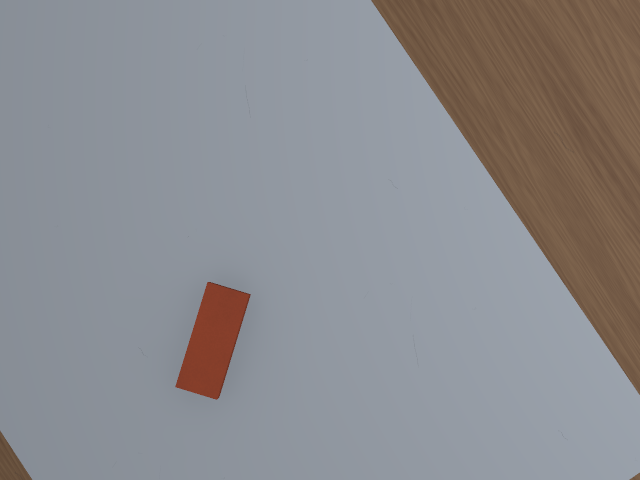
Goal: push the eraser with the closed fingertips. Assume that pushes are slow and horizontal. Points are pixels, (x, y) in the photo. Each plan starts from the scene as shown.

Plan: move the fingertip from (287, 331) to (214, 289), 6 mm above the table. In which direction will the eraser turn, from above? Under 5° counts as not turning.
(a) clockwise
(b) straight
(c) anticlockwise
c

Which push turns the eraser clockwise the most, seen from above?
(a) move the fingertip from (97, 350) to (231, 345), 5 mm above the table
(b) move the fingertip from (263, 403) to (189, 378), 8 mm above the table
(b)

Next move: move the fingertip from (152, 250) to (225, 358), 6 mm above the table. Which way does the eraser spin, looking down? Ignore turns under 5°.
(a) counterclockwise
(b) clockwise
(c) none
b

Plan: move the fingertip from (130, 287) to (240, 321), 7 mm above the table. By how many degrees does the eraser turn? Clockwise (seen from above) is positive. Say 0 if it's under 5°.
58

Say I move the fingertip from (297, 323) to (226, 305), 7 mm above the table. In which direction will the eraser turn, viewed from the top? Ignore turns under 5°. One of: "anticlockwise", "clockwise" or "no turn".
anticlockwise

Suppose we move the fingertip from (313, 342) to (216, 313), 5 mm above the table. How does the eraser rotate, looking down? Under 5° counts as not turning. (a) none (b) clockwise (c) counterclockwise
c

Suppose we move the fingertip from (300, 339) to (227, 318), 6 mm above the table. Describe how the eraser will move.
It slides, and turns counterclockwise by about 30° (seen from above).

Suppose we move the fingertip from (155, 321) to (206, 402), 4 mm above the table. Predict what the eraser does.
It slides, and turns counterclockwise by about 40° (seen from above).
